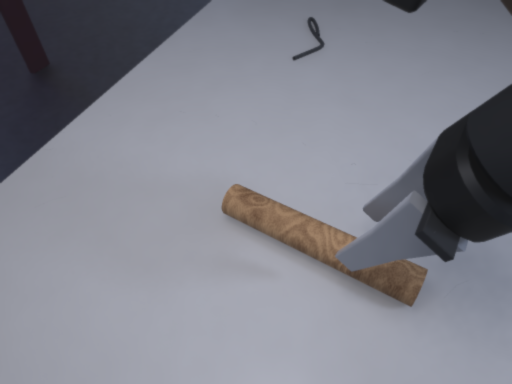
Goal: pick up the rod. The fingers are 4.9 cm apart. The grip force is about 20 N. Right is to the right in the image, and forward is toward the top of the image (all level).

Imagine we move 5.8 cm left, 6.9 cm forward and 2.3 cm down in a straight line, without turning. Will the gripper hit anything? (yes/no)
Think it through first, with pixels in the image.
Path of the gripper's tip: [357, 236] to [279, 195]
Height above the table: 4.3 cm to 2.0 cm
After 5.2 cm, a finger hits the rod at [302, 235].
Answer: yes
